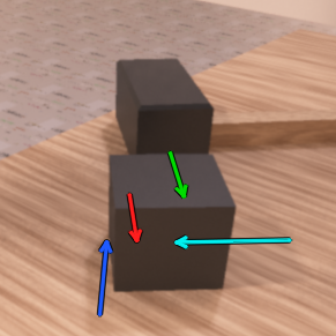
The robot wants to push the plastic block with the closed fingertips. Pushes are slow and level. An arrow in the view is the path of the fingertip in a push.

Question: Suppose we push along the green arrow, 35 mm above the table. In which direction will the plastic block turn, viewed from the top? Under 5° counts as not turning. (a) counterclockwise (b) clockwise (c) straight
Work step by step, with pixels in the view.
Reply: The push goes from (170, 152) to (183, 196).
In the view, it goes mostly down.
The center of mass is at (164, 220). Projected to the push's height, it's at (165, 210).
The push's line passes right of the center of mass.
Pushing down, right of the center of mass, turns it clockwise.
Answer: b
